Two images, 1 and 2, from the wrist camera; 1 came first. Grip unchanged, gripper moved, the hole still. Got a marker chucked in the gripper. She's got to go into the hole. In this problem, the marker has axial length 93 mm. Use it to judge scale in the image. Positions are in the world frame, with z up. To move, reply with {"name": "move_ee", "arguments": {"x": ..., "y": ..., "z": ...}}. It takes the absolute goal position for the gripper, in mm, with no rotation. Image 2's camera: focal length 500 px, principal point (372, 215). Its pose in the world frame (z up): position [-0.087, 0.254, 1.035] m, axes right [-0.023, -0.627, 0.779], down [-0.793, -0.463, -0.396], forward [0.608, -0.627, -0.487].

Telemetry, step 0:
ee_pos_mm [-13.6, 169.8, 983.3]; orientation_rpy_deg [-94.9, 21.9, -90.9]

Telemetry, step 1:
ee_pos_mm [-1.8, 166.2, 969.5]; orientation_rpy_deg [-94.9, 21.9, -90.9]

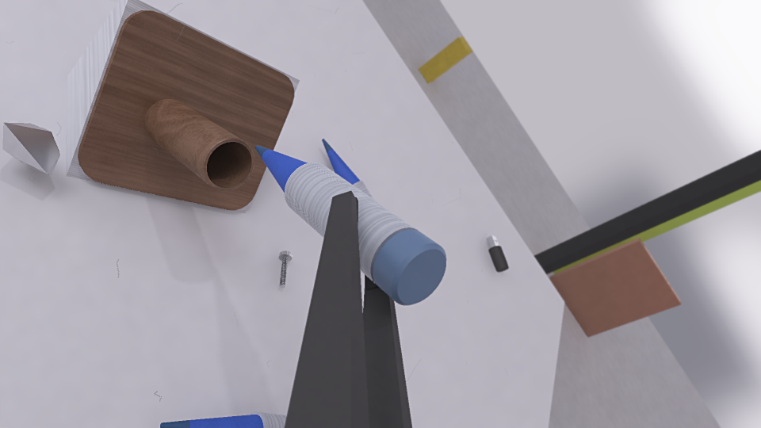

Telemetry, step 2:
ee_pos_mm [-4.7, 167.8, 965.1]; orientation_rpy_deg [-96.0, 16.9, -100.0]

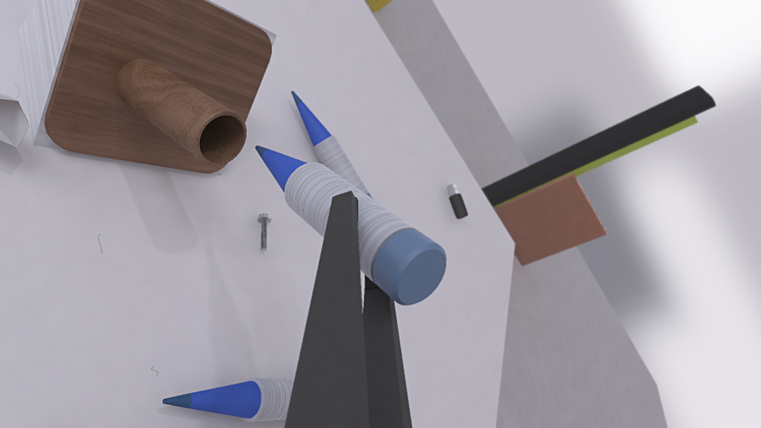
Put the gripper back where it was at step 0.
{"name": "move_ee", "arguments": {"x": -13.6, "y": 169.8, "z": 983.3}}
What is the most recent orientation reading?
[-96.0, 16.9, -100.0]
